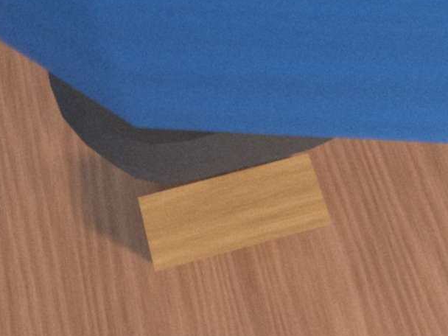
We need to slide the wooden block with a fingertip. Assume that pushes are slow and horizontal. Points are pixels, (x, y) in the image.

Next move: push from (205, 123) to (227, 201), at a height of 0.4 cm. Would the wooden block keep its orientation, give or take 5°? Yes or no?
Yes
